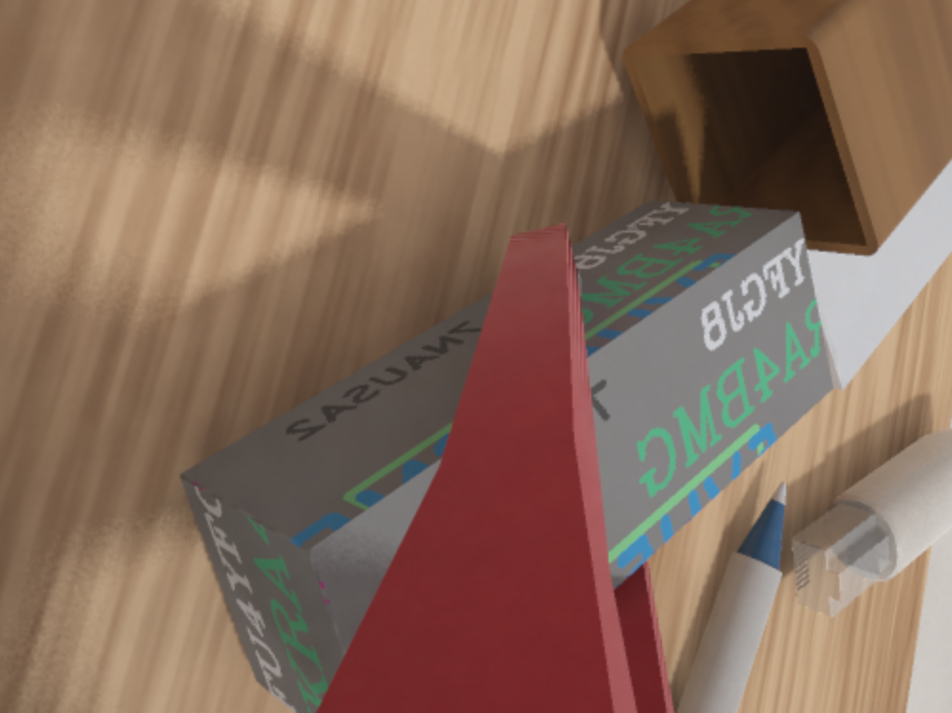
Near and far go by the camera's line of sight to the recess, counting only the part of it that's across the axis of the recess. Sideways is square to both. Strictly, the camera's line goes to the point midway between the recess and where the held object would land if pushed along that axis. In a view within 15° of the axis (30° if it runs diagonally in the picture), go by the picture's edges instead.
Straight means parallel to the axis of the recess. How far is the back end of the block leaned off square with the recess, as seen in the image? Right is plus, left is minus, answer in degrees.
-8°

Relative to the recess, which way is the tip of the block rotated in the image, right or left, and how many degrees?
Right, 8 degrees

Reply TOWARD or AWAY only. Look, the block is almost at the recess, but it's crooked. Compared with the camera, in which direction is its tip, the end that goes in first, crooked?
AWAY

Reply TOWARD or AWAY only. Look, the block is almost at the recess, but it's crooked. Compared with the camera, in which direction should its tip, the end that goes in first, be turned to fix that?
TOWARD

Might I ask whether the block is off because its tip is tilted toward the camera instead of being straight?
No

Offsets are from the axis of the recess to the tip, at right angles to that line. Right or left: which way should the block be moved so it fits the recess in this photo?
left

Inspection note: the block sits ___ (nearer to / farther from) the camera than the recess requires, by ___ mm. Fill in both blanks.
Farther from, 15.5 mm

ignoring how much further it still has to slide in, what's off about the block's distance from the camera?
it's too far

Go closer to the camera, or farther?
Closer.
